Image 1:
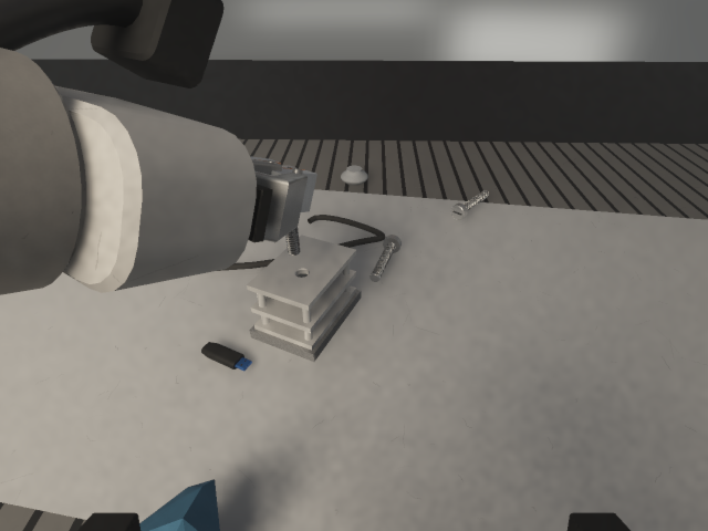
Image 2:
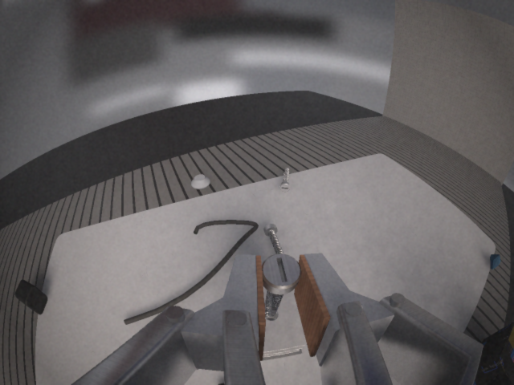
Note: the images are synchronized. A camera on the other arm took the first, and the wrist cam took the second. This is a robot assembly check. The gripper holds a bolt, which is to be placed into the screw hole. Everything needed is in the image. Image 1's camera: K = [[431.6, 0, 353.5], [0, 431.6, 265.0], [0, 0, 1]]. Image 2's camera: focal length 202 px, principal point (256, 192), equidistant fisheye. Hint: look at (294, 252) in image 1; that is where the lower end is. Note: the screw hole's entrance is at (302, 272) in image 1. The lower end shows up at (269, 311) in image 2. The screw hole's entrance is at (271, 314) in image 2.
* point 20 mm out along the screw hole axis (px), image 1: (299, 246)
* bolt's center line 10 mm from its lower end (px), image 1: (292, 238)
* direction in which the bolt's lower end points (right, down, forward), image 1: [0.00, 0.78, 0.63]
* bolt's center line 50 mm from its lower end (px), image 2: (280, 275)
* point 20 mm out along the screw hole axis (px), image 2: (273, 304)
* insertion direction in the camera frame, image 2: [0.00, 0.79, 0.61]
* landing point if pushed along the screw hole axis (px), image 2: (268, 318)
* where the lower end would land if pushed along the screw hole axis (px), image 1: (296, 274)
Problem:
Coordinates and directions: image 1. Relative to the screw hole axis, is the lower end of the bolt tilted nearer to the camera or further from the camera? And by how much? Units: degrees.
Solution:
further, 3 degrees
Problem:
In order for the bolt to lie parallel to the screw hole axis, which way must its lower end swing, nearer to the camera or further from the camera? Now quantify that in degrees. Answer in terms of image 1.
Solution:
nearer, 3 degrees
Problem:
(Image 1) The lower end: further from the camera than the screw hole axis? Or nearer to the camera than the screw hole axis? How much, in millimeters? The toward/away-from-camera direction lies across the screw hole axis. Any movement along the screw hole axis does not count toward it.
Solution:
nearer, 1.1 mm
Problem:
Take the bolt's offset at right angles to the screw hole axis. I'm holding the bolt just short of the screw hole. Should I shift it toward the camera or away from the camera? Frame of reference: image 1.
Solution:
I should shift it away from the camera.
